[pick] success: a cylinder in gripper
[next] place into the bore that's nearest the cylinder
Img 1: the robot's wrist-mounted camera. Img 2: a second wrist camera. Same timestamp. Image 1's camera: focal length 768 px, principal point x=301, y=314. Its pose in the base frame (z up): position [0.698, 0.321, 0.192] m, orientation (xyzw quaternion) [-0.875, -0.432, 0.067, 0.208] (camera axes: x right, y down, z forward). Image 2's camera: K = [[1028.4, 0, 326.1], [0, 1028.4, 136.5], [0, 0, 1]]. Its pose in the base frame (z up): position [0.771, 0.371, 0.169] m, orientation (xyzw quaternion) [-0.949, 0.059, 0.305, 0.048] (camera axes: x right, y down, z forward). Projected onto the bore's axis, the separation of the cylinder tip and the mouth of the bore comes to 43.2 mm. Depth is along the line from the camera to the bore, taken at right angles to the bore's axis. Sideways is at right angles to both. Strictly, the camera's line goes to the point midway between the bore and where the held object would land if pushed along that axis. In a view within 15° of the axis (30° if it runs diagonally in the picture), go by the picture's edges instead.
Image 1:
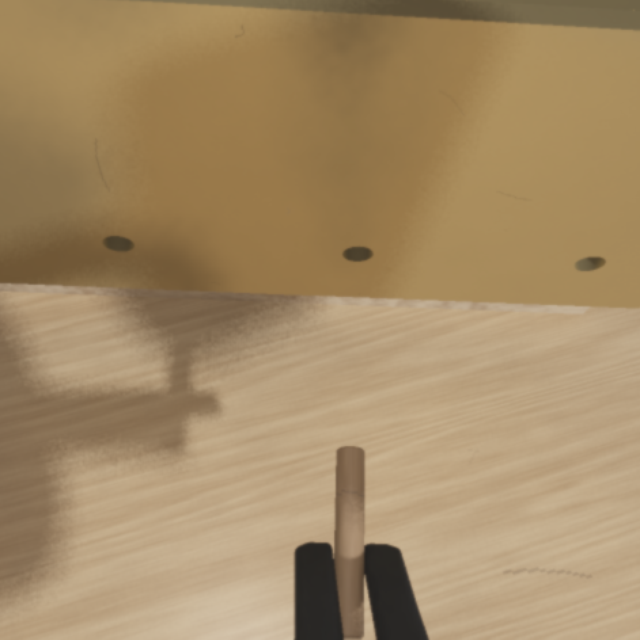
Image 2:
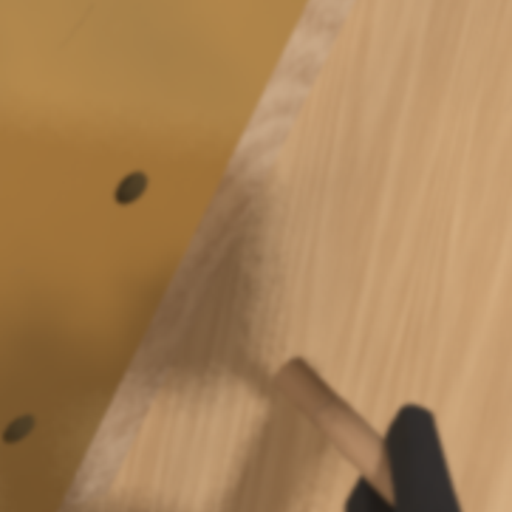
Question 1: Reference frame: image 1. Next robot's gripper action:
Move the cylinder 2 mm right and 4 mm farther from the camera. Then push it straight in.
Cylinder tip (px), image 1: x=350, y=449
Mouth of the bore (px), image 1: x=357, y=254
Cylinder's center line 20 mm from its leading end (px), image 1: x=349, y=562
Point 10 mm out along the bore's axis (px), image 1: x=358, y=296
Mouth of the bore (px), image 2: x=131, y=188
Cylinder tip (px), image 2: x=287, y=370
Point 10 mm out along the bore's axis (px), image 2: x=168, y=222
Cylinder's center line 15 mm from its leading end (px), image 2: x=360, y=444
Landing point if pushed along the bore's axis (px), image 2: x=110, y=201
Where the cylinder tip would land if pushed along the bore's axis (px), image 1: x=347, y=246
